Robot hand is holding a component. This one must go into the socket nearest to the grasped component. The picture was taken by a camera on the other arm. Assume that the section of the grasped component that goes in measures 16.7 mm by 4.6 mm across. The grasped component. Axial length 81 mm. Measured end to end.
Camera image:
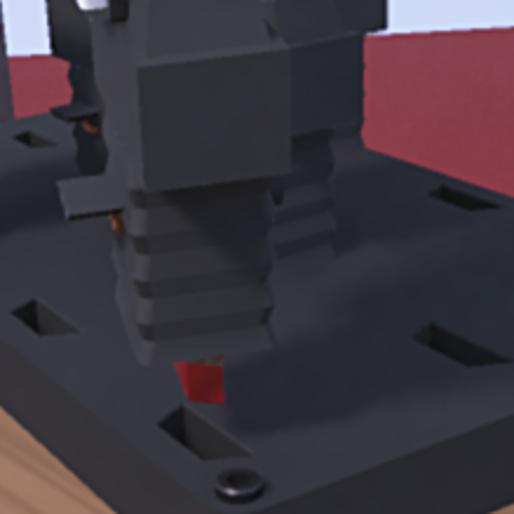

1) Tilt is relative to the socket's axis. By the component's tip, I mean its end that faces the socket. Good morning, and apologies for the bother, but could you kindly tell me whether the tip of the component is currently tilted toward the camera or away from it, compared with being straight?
Away
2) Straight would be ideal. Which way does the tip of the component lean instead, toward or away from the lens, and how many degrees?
Away from the lens, 6.8°
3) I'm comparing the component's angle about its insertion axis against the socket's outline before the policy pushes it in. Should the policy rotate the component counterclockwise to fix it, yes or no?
Yes.
